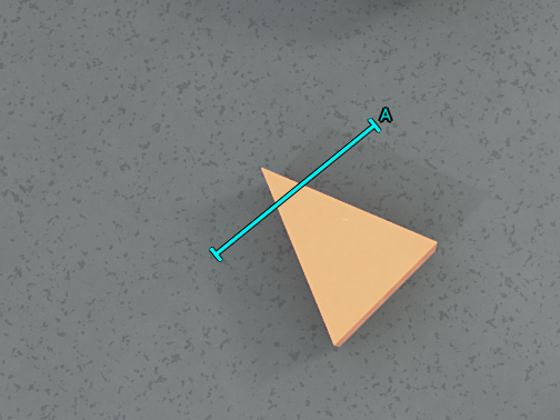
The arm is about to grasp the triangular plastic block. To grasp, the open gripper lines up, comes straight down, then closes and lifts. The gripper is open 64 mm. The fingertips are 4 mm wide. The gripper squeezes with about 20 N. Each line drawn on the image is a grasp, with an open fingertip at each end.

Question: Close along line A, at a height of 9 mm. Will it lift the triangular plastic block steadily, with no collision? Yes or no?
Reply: Yes
